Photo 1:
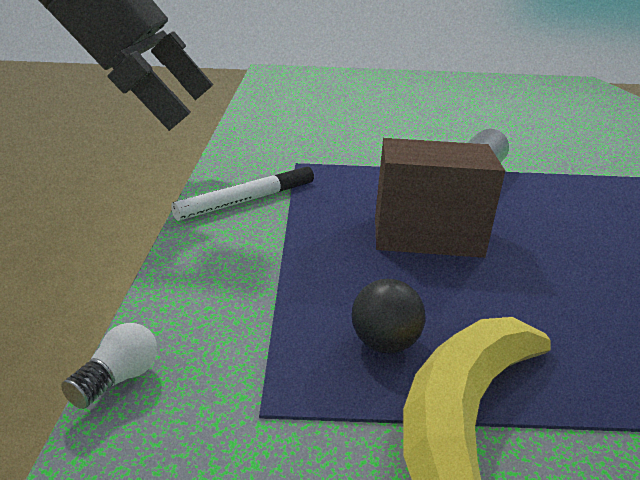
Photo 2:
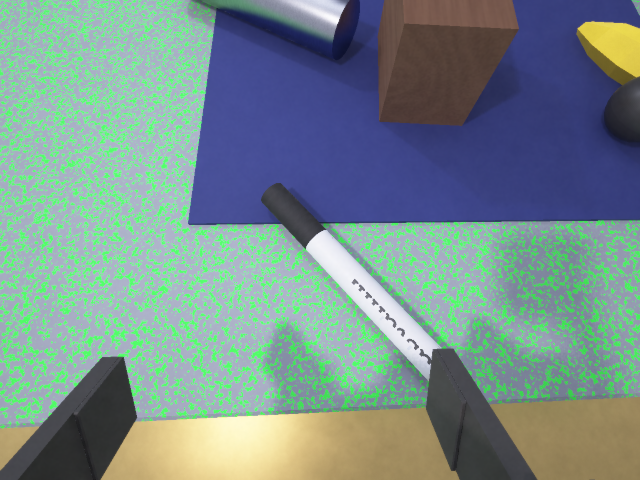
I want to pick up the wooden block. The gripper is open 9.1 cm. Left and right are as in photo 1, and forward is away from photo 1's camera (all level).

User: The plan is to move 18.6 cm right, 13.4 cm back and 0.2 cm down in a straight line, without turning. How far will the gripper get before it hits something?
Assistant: About 20.3 cm
